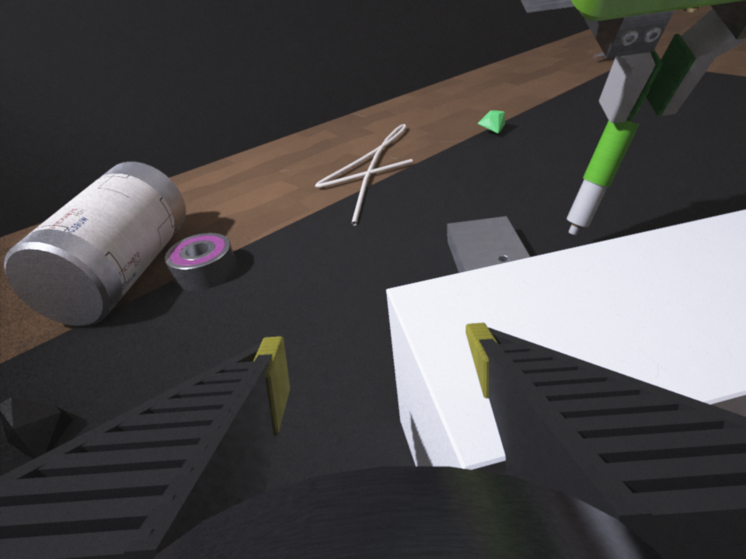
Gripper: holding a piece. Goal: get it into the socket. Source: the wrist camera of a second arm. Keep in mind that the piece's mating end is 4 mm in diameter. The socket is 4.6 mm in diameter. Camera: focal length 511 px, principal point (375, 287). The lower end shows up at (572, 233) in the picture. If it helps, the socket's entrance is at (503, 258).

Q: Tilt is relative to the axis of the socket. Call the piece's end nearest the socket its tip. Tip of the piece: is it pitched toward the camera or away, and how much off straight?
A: Toward, 17°
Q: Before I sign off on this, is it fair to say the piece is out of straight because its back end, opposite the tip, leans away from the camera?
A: Yes
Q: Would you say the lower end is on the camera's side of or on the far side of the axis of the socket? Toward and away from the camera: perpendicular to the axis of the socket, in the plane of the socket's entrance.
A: Far side
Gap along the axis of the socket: 0.16 cm
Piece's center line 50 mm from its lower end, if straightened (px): (588, 131)
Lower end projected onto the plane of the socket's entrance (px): (572, 236)
